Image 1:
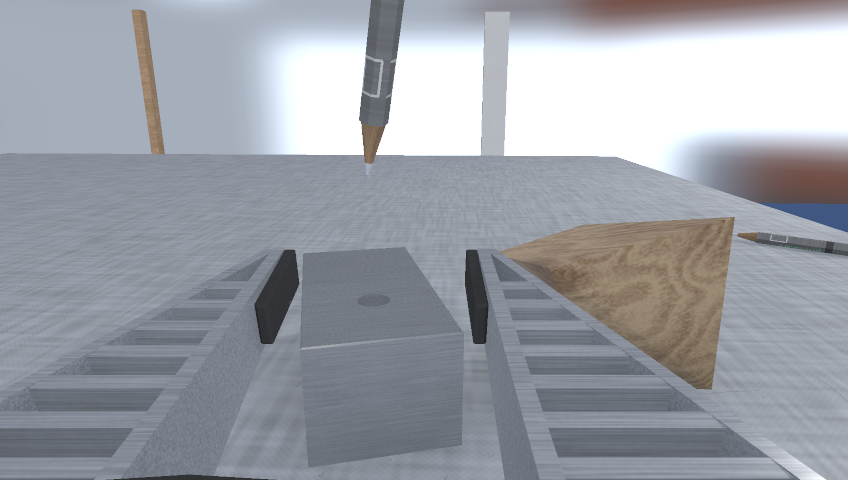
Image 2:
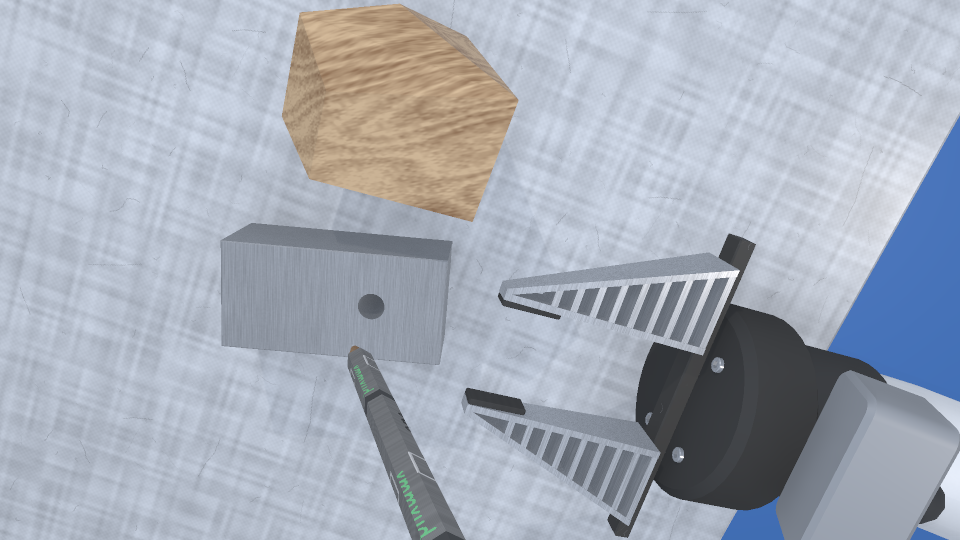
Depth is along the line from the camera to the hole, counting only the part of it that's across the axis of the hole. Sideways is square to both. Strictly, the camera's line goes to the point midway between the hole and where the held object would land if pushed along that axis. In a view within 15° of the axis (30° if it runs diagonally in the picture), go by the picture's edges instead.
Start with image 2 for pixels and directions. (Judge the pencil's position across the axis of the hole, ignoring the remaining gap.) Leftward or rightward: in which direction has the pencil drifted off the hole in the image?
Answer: Rightward
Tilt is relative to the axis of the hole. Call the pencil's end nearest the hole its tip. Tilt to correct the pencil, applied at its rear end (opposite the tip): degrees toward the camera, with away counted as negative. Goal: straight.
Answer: -12.6°
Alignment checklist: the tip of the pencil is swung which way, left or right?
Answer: left
